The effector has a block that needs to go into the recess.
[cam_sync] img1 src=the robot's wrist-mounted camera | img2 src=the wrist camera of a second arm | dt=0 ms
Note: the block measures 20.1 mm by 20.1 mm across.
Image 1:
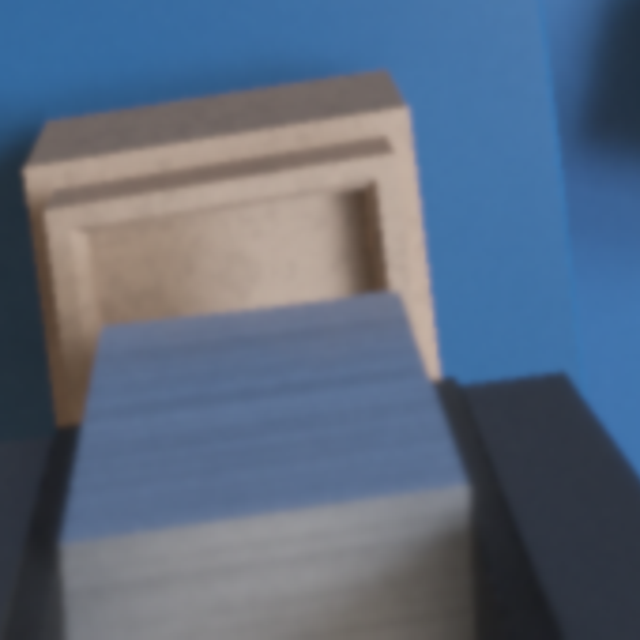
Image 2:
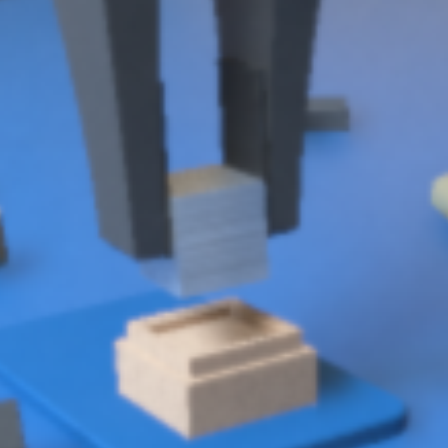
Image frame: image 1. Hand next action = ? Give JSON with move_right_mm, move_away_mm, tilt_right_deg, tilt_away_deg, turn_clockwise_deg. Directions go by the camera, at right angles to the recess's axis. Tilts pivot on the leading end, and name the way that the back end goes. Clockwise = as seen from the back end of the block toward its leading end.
{"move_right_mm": -0.9, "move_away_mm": -1.4, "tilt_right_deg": -1, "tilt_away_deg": -1, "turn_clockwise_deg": -4}

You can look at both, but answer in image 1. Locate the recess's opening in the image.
(244, 352)

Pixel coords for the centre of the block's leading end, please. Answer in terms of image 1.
(261, 453)

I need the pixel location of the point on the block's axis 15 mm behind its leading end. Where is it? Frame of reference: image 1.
(273, 622)

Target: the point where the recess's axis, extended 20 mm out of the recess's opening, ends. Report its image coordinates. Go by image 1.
(251, 526)

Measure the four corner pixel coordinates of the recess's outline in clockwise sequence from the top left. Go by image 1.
(84, 239), (366, 191), (398, 461), (119, 517)

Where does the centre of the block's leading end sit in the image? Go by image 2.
(203, 276)

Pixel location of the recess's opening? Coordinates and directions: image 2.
(213, 326)

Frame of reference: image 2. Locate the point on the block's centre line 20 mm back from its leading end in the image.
(196, 183)

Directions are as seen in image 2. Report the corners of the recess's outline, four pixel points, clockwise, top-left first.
(143, 323), (230, 302), (284, 329), (193, 352)

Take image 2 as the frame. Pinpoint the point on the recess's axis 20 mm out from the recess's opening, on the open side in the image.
(208, 234)

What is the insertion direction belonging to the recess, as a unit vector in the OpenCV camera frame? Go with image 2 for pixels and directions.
[0.06, 0.91, 0.42]

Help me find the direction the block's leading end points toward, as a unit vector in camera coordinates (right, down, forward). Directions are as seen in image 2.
[0.07, 0.91, 0.41]

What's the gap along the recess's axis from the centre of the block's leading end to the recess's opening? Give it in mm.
11 mm

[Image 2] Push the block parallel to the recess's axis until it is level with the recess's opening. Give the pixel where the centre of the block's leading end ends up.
(206, 325)

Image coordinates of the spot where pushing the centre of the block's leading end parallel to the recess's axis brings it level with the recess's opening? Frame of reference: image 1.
(256, 368)
